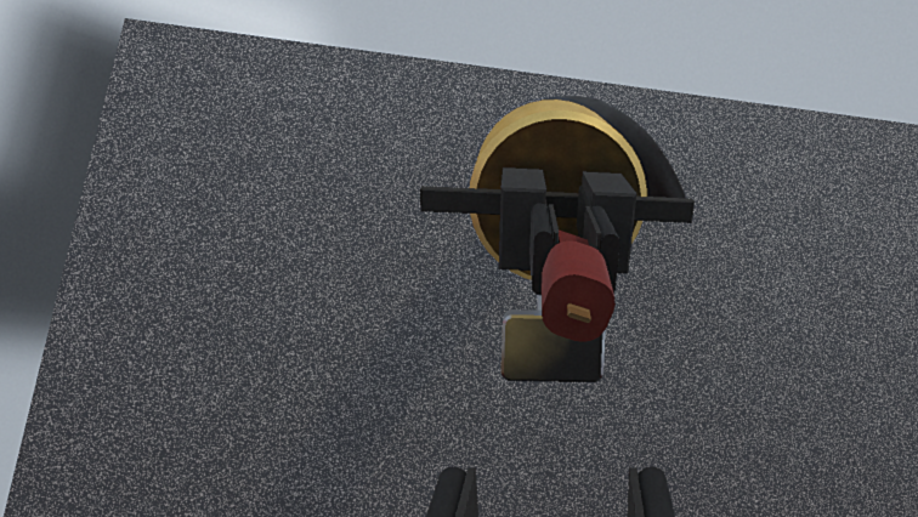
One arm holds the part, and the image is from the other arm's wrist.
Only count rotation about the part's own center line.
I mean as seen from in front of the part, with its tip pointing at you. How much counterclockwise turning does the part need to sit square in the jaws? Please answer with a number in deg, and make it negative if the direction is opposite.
16
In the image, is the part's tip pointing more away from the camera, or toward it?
toward
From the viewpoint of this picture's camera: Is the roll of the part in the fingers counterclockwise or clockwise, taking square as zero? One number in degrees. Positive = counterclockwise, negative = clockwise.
-16
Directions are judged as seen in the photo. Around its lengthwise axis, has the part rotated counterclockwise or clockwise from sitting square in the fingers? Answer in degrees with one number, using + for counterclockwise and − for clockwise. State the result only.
-16
